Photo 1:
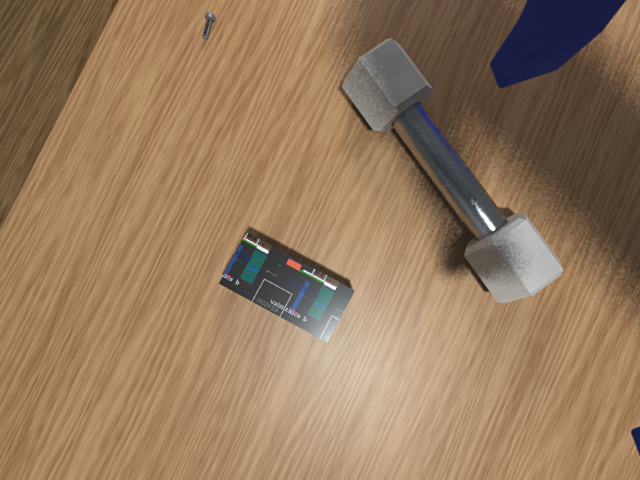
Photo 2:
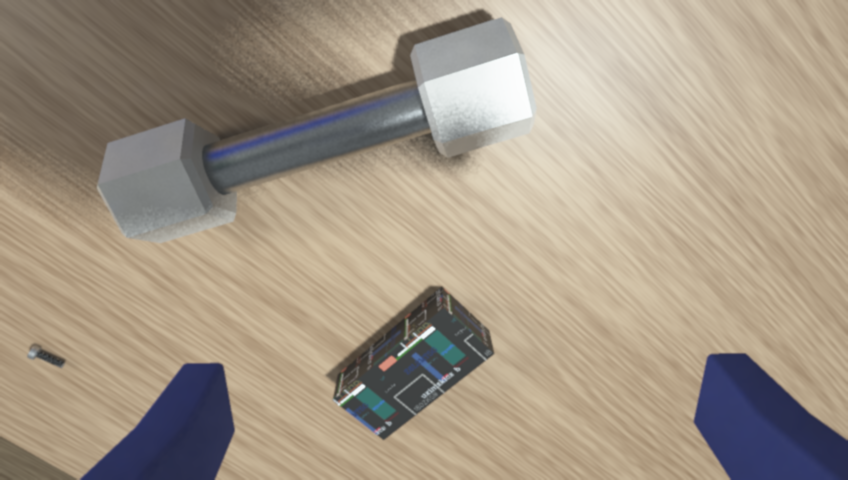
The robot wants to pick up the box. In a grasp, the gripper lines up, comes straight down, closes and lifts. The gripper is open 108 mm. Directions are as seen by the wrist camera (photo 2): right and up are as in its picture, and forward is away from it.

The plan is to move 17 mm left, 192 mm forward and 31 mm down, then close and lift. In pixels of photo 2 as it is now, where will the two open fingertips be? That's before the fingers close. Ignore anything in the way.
(314, 362) and (508, 358)

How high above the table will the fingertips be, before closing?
10 mm

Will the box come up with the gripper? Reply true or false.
true

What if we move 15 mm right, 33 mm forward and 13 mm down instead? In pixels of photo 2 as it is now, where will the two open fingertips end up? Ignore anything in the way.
(319, 414) and (696, 406)

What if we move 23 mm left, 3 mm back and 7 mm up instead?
(122, 370) and (604, 361)

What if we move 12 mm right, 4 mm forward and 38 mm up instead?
(284, 232) and (741, 224)

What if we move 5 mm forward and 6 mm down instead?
(236, 420) and (690, 412)

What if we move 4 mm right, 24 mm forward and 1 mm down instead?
(274, 378) and (673, 371)

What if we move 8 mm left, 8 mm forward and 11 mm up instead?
(207, 344) and (651, 335)

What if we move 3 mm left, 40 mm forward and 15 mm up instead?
(263, 311) and (625, 304)

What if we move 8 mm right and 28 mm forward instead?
(293, 371) and (682, 364)
